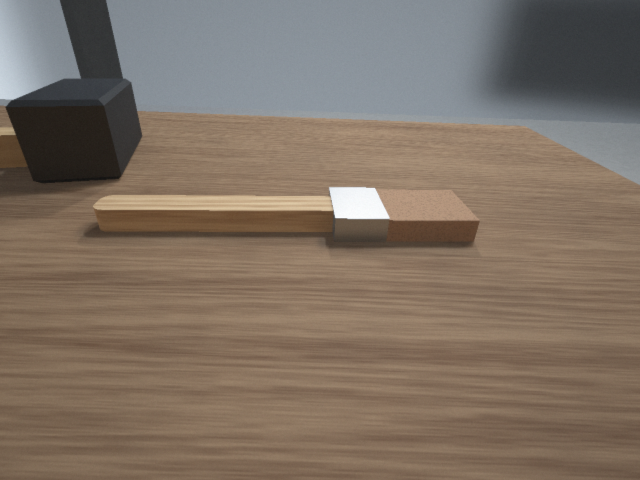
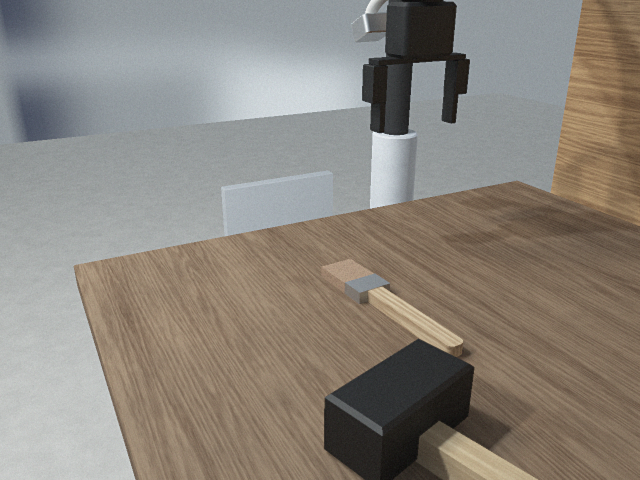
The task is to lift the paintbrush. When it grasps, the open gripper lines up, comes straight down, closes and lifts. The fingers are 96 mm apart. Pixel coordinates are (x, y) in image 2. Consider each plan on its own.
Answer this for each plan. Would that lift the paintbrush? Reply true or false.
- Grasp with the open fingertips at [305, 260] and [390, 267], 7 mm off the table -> false
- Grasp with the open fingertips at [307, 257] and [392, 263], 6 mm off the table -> false
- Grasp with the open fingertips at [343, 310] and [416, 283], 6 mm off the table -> true
